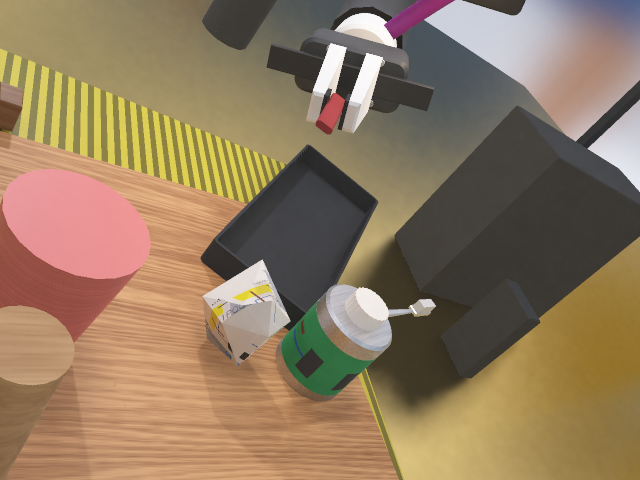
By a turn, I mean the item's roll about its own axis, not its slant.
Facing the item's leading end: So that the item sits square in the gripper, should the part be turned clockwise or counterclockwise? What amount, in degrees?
22.5° counterclockwise
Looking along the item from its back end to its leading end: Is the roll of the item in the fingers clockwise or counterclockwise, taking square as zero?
Counterclockwise
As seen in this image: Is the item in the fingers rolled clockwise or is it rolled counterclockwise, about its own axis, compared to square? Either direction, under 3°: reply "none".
Clockwise
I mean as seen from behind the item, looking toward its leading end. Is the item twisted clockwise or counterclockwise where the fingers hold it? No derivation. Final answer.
Counterclockwise
